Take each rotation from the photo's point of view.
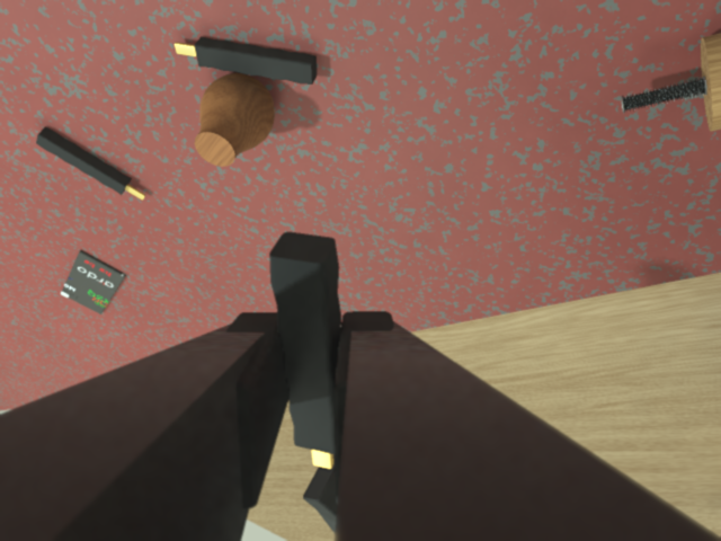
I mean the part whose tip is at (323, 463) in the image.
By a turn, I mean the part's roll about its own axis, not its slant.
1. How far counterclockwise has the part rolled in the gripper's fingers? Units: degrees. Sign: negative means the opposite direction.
-15.0
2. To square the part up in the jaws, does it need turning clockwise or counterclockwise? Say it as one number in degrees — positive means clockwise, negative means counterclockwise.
-15.0
